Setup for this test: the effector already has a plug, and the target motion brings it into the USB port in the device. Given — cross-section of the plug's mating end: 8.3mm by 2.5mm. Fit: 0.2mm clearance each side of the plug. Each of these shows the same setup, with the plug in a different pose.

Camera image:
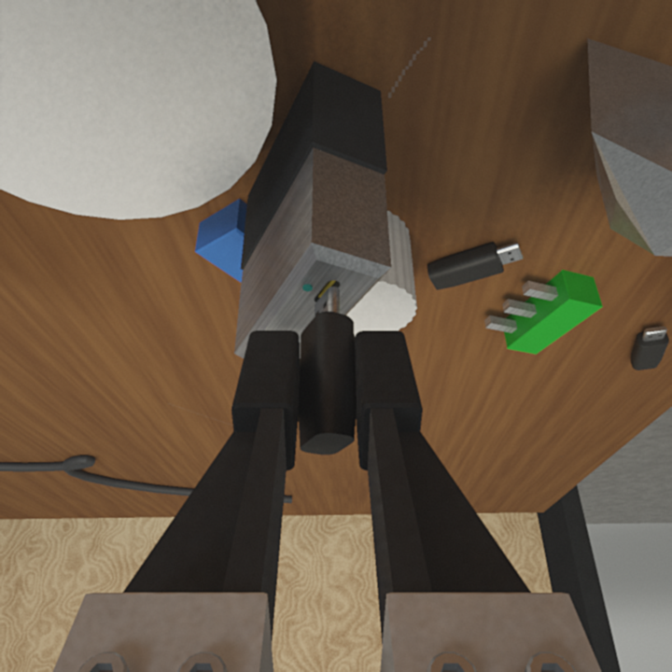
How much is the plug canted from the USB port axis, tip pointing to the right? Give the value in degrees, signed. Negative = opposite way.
0
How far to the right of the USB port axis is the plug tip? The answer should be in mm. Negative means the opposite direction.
0.0
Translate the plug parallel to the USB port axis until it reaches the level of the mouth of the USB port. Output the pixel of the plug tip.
(326, 291)
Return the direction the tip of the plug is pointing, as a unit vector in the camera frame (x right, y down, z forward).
[0.00, -0.85, 0.52]
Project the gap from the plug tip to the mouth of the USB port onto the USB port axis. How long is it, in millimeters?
1.3 mm

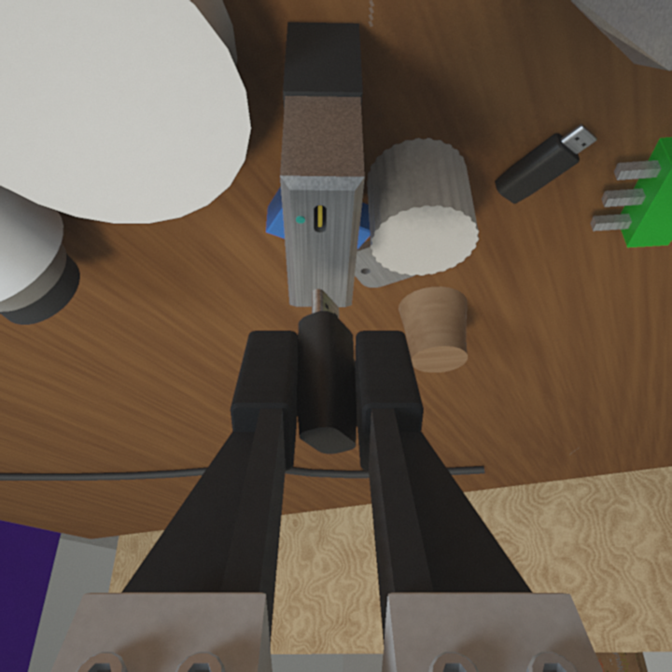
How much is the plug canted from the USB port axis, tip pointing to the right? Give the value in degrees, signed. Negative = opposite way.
-1
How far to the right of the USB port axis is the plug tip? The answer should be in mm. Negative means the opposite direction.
1.2
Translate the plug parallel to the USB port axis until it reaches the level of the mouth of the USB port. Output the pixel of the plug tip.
(325, 225)
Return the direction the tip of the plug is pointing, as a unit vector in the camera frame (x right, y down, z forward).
[-0.01, -0.81, 0.58]
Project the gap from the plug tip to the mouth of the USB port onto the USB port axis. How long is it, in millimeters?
19.6 mm

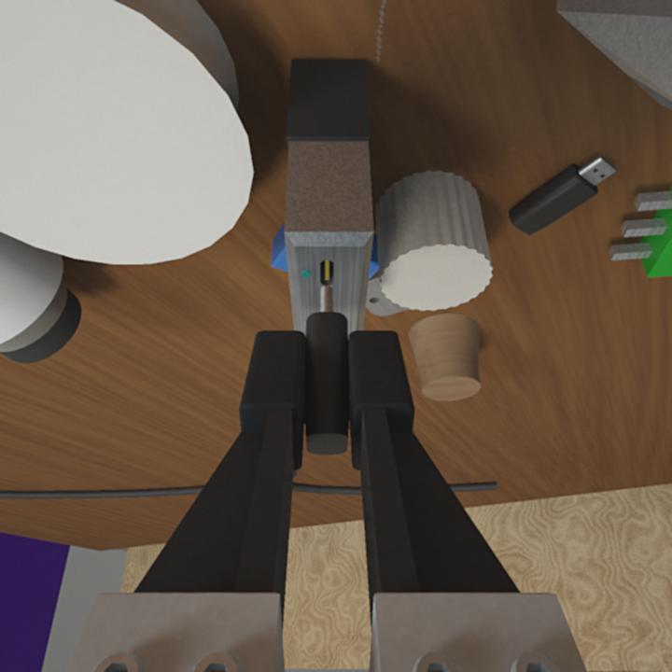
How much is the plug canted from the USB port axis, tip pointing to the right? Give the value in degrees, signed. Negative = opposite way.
0
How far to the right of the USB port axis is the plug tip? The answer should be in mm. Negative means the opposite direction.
0.0
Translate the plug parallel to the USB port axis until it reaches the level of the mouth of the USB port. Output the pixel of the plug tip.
(326, 273)
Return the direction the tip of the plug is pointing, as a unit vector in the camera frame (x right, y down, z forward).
[0.00, -0.86, 0.52]
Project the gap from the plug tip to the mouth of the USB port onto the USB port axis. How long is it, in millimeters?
5.9 mm

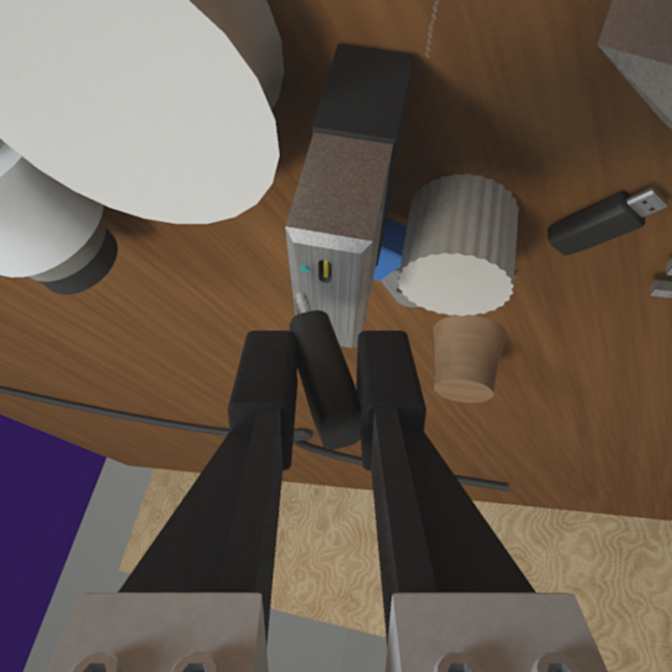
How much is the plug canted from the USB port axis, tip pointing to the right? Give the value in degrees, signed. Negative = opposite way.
-23
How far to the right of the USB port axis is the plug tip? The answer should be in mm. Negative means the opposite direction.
-2.9
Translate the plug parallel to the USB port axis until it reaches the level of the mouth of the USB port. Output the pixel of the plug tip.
(309, 273)
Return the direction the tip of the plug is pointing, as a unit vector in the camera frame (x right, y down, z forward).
[-0.26, -0.71, 0.66]
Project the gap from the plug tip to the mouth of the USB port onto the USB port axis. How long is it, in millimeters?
8.1 mm

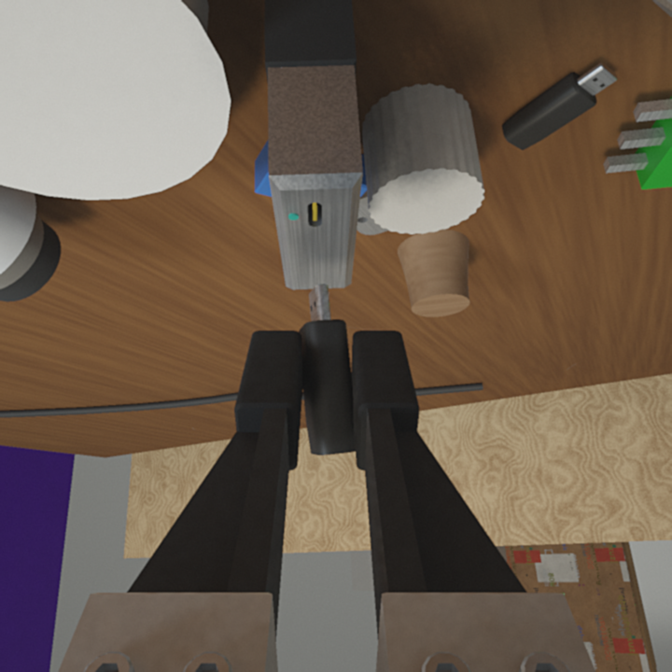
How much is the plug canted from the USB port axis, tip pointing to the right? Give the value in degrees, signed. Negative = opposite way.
-3
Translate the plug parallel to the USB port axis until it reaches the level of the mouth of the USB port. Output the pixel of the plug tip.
(315, 219)
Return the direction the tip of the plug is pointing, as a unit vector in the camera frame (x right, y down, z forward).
[-0.09, -0.98, 0.15]
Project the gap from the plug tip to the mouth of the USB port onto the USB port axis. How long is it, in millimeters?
15.2 mm

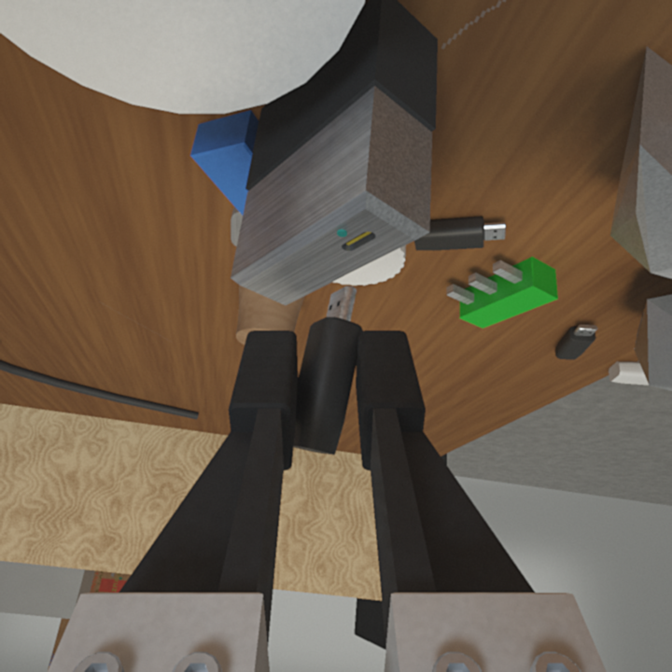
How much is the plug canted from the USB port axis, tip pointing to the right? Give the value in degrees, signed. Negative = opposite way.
6
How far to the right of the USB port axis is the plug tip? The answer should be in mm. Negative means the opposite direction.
-1.9
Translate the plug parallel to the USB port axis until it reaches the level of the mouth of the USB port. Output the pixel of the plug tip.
(348, 247)
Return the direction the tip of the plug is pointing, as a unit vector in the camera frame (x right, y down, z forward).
[0.21, -0.94, 0.26]
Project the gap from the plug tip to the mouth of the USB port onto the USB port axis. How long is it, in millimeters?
10.0 mm

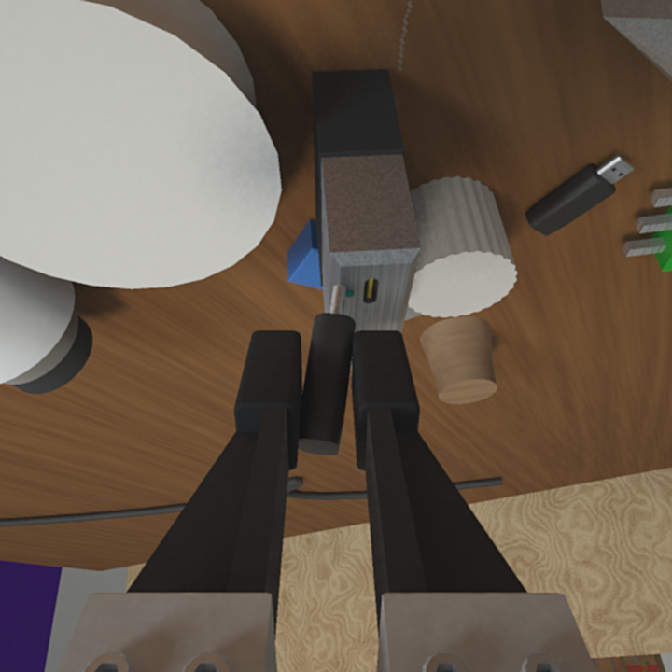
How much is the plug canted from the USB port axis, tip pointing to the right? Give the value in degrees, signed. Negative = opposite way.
12
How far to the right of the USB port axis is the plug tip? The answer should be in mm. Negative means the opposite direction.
-6.2
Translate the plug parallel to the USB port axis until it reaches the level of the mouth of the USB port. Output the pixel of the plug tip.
(339, 290)
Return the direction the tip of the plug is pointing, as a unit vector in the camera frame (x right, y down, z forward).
[0.13, -0.90, 0.42]
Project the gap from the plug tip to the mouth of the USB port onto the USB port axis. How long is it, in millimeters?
1.1 mm

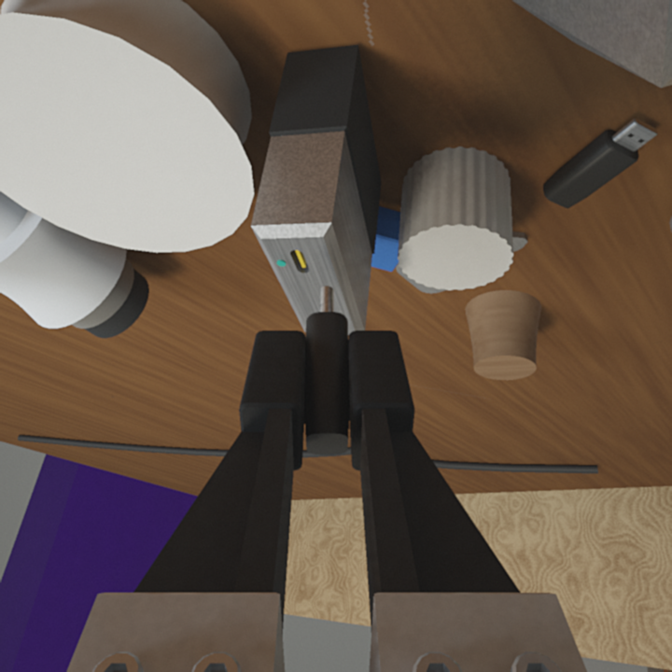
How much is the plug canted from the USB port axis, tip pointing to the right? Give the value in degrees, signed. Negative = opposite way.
-6
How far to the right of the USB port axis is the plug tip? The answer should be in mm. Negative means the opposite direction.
6.6
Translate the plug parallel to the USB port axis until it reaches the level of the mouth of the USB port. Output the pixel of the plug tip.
(333, 251)
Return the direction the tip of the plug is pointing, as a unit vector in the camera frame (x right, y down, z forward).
[0.00, -0.86, 0.52]
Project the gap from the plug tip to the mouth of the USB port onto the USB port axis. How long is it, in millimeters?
11.0 mm
